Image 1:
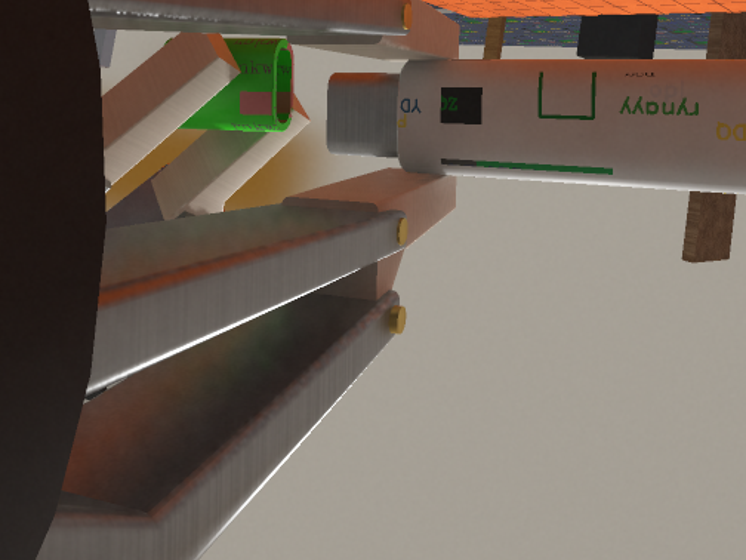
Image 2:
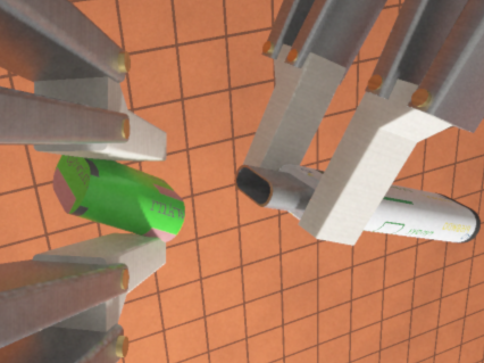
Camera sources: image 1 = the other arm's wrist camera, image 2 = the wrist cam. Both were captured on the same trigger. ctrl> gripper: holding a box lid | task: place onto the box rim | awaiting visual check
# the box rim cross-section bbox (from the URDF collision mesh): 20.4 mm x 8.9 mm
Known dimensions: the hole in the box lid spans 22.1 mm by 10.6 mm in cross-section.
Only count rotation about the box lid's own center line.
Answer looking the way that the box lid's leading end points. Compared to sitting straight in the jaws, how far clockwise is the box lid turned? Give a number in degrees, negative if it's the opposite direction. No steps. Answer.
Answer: 27
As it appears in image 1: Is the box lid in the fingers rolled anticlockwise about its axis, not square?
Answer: yes
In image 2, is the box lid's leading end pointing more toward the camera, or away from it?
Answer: away
